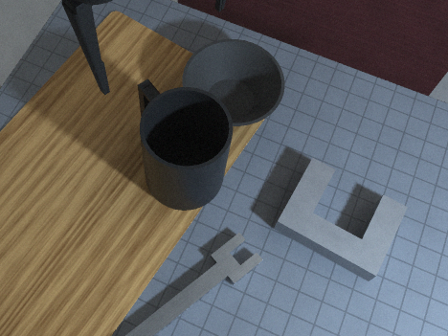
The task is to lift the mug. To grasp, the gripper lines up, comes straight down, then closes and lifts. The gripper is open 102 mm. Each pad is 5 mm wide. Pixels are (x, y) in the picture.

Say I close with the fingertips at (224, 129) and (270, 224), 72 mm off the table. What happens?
A finger hits the mug on the way in.
